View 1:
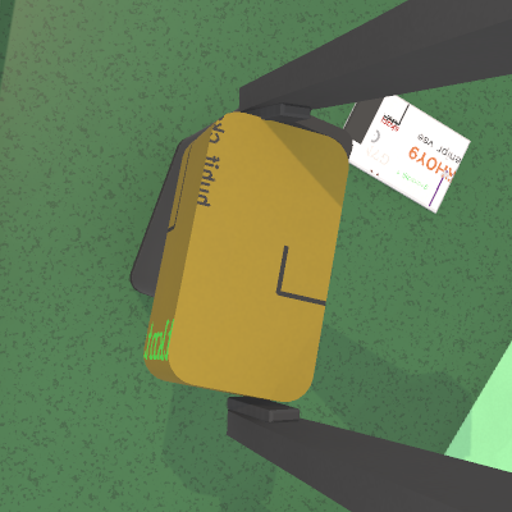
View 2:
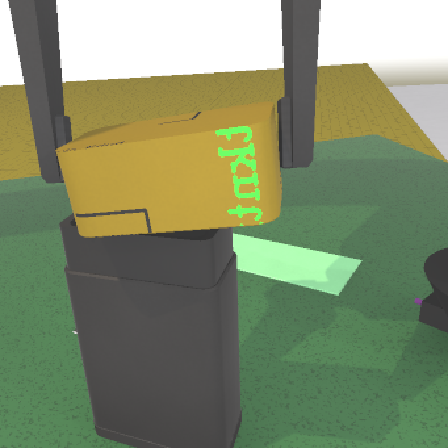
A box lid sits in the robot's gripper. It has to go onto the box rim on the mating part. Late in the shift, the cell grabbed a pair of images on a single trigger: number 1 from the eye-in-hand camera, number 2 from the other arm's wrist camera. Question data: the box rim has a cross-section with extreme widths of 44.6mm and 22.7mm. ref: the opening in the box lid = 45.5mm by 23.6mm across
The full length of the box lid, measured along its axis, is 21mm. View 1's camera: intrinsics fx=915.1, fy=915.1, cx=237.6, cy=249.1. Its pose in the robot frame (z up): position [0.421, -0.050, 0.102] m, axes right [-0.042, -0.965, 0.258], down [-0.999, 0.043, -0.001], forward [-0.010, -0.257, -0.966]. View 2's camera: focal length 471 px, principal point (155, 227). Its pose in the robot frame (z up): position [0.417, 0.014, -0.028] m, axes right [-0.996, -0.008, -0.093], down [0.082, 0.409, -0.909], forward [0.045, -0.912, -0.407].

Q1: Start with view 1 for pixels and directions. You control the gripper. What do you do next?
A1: Swing the box lid's back end 6° down in the image and 3° towards the camera, pivoting on its leading end. Turn it 8° clockwise, as seen from its back end. Move the box lid 10.0 mm up in the image and 11.6 mm away from the camera. Then guide it straight on.
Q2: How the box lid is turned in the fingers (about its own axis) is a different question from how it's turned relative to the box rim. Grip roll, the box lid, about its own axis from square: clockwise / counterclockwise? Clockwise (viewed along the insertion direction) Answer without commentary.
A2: clockwise
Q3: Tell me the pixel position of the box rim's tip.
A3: (273, 214)
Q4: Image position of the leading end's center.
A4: (227, 266)
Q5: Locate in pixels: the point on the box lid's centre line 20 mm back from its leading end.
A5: (260, 256)
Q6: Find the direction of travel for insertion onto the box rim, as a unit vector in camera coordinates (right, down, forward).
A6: [-0.26, 0.00, 0.97]
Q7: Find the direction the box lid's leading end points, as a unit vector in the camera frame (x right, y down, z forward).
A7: [-0.29, 0.11, 0.95]
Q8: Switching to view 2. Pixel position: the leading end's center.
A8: (181, 210)
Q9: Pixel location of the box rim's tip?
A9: (144, 216)
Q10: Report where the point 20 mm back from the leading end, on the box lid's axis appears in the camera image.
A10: (166, 131)
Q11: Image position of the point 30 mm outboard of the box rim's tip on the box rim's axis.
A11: (132, 106)
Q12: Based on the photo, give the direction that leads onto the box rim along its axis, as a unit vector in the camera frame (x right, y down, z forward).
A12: [0.09, 0.91, 0.41]
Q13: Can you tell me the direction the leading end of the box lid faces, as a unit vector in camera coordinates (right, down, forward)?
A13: [0.20, 0.91, 0.36]
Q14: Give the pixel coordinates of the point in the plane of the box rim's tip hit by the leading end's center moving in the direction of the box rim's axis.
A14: (182, 231)
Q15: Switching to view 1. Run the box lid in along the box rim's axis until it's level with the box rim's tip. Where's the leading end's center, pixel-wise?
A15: (221, 265)
